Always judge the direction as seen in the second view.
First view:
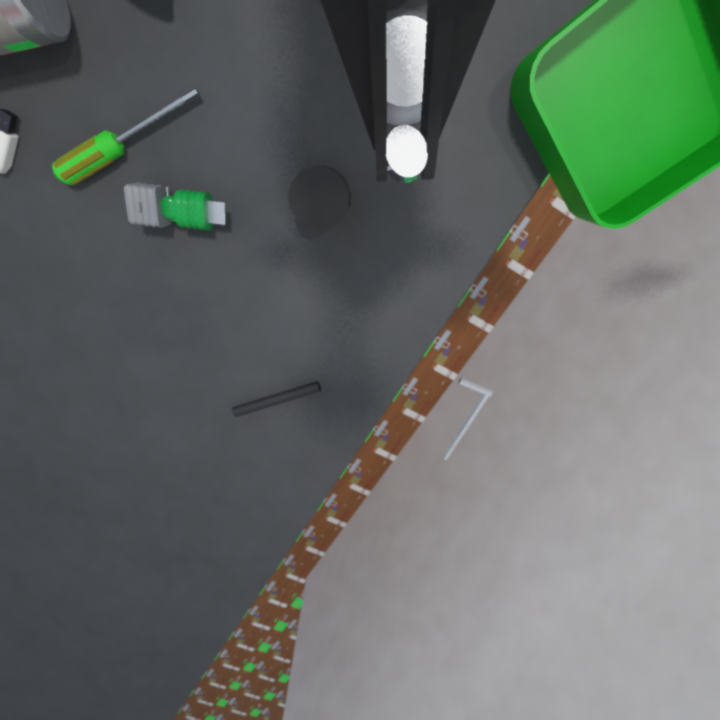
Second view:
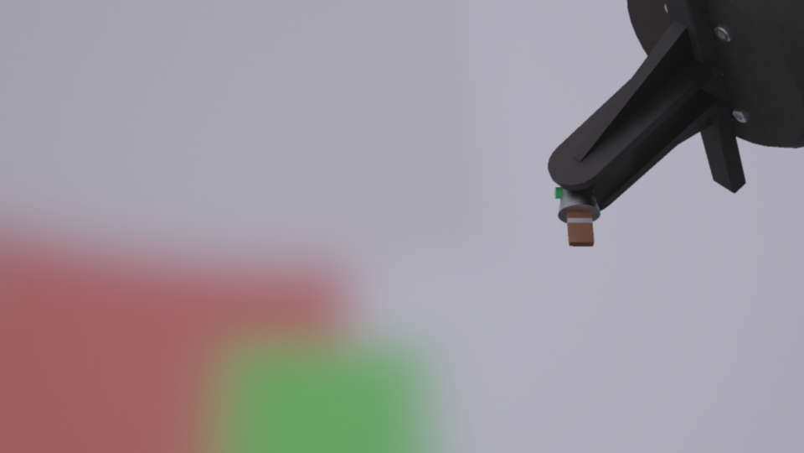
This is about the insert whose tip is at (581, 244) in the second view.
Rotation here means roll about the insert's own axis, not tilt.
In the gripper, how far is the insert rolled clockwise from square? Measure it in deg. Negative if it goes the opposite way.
22
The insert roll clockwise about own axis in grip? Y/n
Yes
